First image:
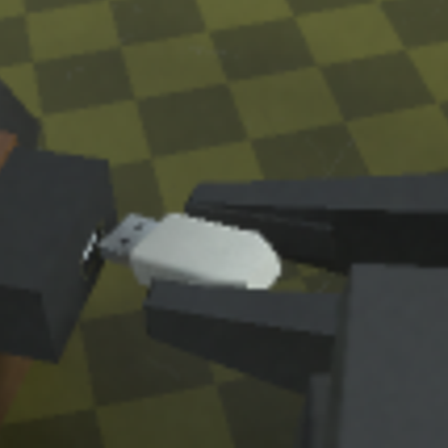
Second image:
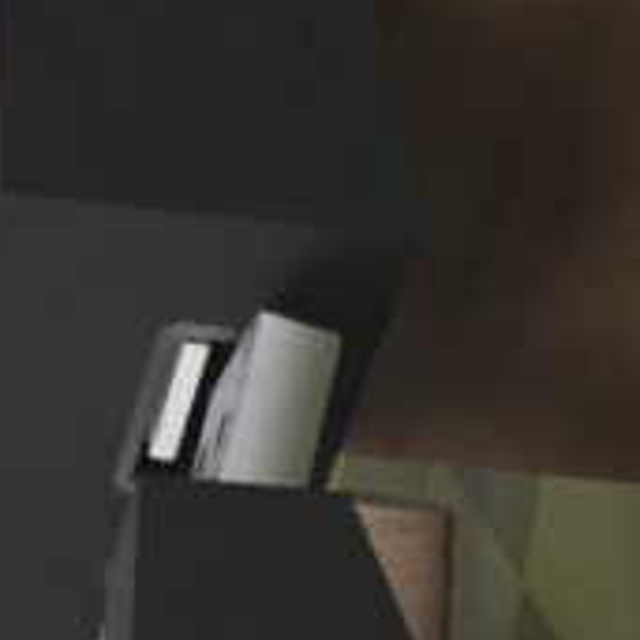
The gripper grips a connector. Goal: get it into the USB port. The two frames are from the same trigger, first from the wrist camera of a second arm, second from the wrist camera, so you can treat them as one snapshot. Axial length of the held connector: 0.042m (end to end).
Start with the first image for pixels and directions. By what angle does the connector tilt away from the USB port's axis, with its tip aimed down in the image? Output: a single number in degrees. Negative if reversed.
-5
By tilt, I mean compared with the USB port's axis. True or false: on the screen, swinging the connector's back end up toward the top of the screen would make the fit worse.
False
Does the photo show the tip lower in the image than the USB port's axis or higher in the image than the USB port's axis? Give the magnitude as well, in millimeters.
Higher, 4 mm
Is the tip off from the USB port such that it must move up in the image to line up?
No
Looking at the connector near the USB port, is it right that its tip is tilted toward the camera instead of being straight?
No
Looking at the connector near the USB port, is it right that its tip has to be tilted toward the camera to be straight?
Yes
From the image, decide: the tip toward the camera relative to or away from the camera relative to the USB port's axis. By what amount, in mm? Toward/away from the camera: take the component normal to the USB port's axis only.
Away, 7 mm
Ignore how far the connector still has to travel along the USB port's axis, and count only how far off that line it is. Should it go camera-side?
Yes.
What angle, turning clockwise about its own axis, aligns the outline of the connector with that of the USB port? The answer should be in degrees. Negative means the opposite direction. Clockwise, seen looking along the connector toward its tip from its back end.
-1
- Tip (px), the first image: [116, 236]
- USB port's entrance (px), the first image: [93, 250]
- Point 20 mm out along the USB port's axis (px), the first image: [179, 263]
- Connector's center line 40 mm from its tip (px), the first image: [254, 274]
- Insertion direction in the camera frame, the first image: [-0.97, -0.09, 0.22]
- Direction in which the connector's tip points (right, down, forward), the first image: [-0.79, -0.07, 0.61]
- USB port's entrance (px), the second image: [195, 415]
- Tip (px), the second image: [276, 362]
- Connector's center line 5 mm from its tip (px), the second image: [255, 447]
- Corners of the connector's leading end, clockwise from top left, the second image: [260, 306], [344, 333], [291, 414], [213, 389]
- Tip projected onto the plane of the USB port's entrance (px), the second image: [271, 325]
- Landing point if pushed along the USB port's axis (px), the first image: [105, 235]
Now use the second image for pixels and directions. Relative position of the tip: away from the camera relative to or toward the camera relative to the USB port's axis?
Toward
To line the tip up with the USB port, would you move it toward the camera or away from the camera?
Away
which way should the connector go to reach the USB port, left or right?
left
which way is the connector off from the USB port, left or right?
right
